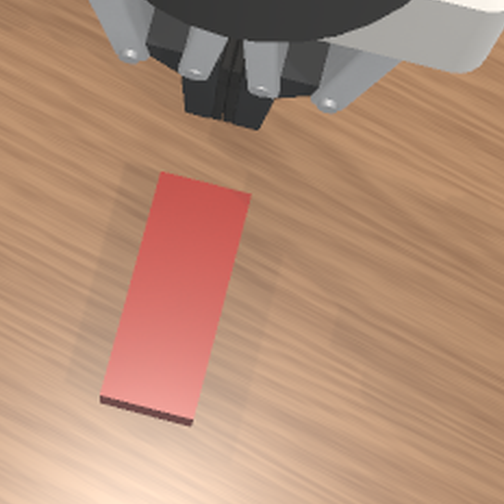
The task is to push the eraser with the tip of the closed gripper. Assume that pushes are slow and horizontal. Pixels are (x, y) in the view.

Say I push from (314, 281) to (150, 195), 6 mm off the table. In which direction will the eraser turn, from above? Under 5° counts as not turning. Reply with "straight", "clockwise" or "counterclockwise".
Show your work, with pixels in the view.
In the view, it goes mostly left.
The center of mass is at (176, 298).
The push's line passes above the center of mass.
Pushing left, above the center of mass, turns it counterclockwise.
Answer: counterclockwise
